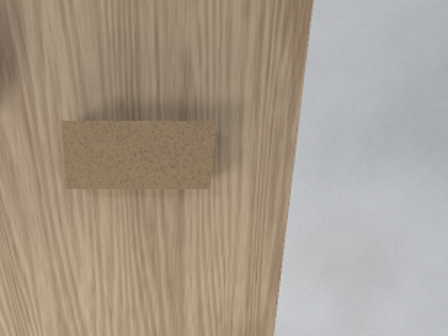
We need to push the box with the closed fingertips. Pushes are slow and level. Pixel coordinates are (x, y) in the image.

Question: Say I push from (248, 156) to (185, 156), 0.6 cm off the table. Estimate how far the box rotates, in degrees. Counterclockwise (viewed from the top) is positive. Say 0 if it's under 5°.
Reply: 0
